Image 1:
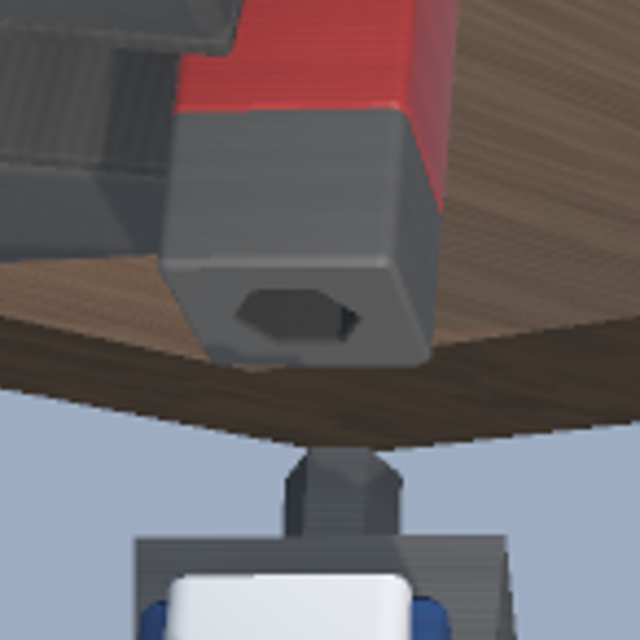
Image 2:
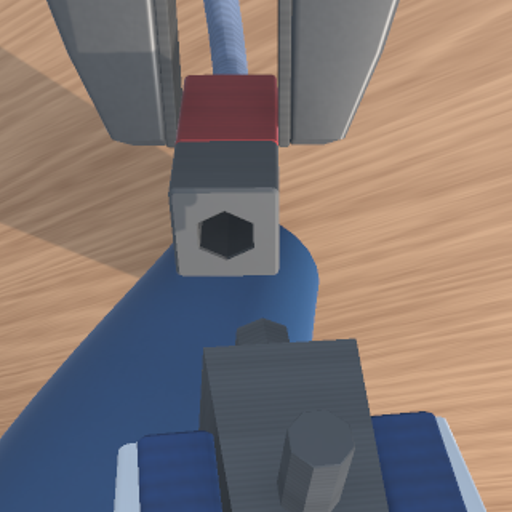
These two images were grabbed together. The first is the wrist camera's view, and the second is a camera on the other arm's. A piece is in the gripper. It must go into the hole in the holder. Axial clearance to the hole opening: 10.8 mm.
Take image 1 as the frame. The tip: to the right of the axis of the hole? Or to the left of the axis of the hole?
Right

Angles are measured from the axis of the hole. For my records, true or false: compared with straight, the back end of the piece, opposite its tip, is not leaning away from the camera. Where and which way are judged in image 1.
True

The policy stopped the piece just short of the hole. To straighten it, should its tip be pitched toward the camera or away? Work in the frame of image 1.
Its tip should be pitched toward the camera.

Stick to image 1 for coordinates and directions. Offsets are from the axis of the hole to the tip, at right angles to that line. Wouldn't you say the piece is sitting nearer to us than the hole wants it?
Yes
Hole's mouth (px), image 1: (297, 318)
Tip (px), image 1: (344, 474)
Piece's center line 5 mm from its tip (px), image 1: (339, 558)
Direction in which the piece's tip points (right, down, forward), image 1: [0.00, -0.91, 0.42]
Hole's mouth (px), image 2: (225, 236)
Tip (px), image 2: (260, 335)
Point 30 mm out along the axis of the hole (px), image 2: (212, 473)
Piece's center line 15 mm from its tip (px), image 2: (283, 464)
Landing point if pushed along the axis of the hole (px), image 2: (260, 264)
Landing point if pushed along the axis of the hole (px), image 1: (360, 282)

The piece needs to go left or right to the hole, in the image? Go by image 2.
Left

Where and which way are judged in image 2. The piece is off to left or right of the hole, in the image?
Right
